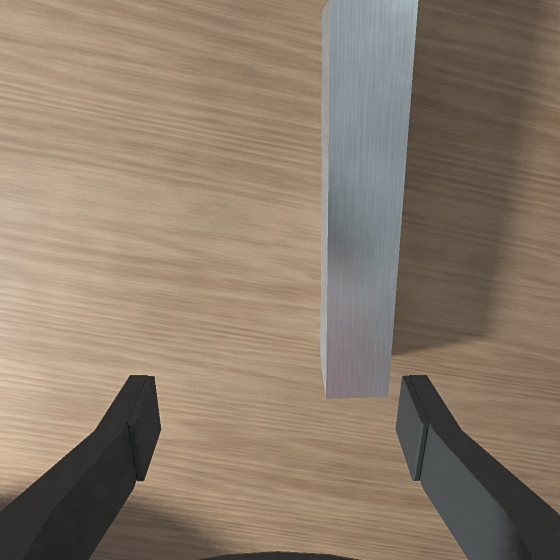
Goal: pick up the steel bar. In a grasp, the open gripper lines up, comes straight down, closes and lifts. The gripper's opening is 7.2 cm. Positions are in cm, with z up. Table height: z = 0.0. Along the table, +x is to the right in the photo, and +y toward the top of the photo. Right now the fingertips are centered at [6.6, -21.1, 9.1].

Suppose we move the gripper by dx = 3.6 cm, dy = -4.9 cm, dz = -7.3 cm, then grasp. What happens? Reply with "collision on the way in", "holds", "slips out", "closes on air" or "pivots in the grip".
pivots in the grip
